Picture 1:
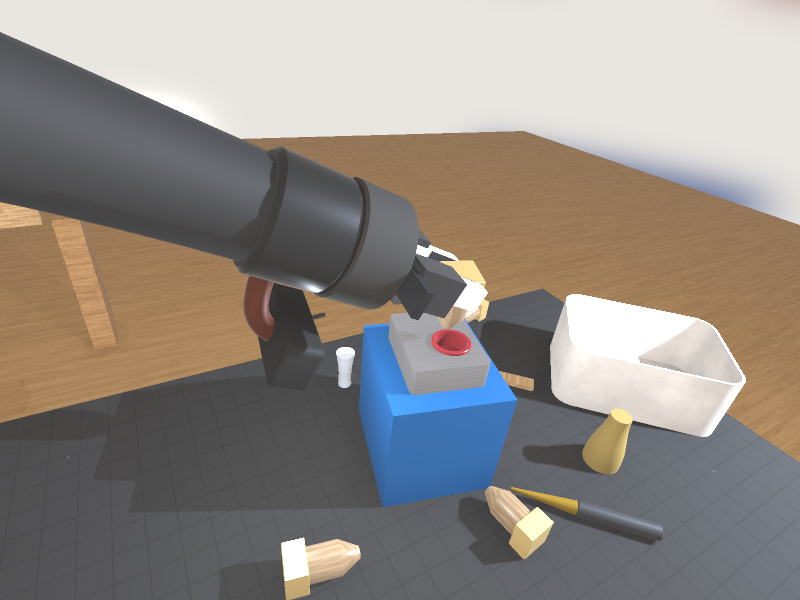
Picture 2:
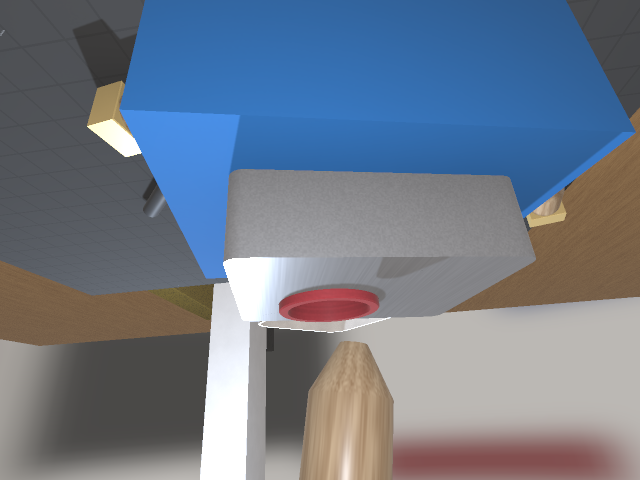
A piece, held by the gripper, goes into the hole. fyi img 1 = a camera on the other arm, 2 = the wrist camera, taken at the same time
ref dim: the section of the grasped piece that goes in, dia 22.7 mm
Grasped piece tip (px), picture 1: [446, 325]
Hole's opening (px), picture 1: [451, 340]
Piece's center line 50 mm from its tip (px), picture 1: [462, 272]
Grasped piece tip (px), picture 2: [353, 343]
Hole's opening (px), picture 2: [329, 311]
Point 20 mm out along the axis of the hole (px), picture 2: [333, 382]
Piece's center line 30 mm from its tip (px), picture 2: [346, 467]
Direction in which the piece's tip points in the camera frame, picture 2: [0.10, -0.90, 0.42]
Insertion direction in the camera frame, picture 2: [-0.05, -0.91, 0.42]
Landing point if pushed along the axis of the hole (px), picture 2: [350, 308]
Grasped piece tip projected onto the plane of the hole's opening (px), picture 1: [444, 336]

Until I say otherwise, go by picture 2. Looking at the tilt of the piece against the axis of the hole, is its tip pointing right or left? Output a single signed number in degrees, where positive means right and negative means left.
8.9

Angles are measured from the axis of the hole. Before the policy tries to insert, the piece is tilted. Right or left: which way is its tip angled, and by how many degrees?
Right, 8.9 degrees

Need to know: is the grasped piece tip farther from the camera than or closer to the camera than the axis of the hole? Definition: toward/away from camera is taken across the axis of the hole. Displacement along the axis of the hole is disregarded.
Closer
